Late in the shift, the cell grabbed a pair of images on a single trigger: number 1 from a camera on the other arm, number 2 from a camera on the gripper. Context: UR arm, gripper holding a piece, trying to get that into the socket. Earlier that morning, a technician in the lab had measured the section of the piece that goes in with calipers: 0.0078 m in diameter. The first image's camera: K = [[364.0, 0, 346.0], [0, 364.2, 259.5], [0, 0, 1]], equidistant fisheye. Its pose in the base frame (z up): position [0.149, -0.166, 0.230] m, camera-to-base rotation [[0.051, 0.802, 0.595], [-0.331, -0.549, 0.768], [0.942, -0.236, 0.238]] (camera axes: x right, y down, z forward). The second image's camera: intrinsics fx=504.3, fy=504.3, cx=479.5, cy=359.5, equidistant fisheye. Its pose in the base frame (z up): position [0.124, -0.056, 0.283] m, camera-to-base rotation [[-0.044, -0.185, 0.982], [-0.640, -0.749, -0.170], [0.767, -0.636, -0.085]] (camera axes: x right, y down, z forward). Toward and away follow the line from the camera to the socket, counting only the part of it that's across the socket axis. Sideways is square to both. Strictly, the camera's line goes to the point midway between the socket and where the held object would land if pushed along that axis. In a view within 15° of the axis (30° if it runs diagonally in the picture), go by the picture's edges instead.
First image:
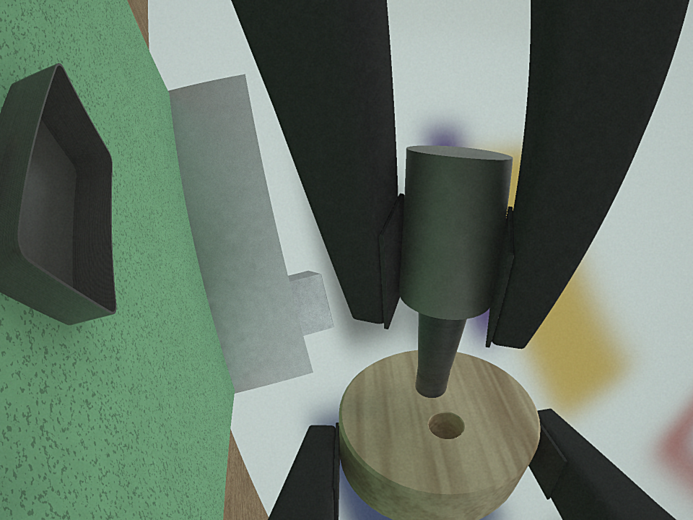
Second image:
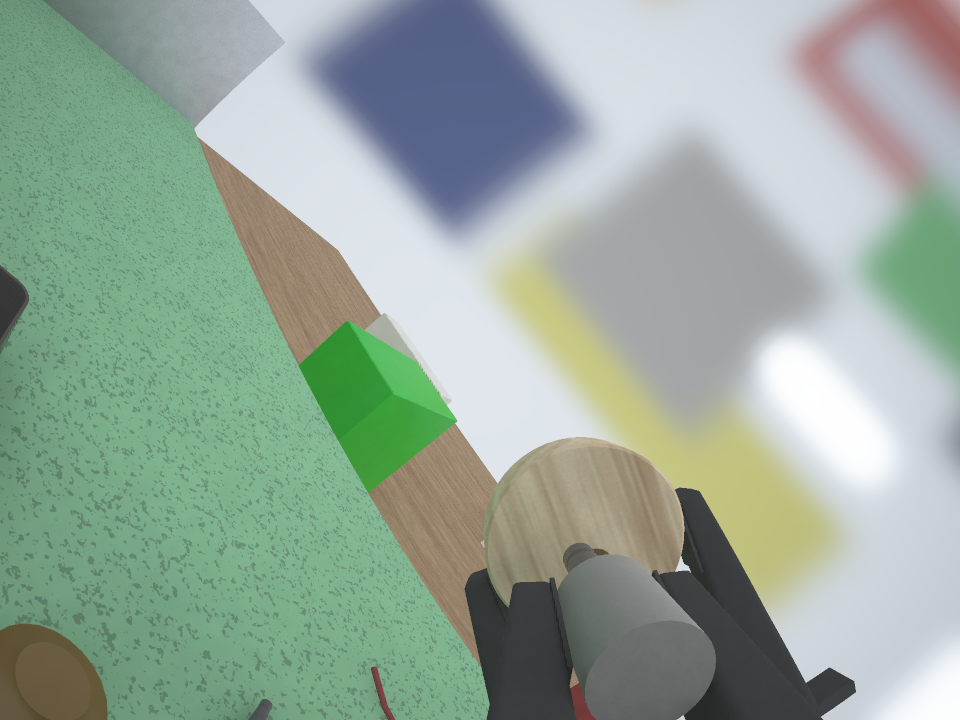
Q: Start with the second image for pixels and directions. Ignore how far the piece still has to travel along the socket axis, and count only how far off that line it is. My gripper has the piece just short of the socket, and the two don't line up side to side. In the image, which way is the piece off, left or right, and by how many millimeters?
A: Left, 5.9 mm

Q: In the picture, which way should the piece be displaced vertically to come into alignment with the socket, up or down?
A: Down

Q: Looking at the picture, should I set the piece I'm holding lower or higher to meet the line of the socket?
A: lower

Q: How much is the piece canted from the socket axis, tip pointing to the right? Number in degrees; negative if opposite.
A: 0
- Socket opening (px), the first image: (446, 425)
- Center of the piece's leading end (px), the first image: (430, 387)
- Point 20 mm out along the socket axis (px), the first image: (461, 362)
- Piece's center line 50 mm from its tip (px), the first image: (457, 179)
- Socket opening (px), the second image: (595, 564)
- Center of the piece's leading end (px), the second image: (578, 557)
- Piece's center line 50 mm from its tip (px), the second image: (642, 662)
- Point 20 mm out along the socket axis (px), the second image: (615, 594)
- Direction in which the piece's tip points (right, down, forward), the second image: [-0.01, 0.05, 1.00]
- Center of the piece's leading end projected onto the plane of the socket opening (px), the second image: (573, 548)
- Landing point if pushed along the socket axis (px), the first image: (426, 406)
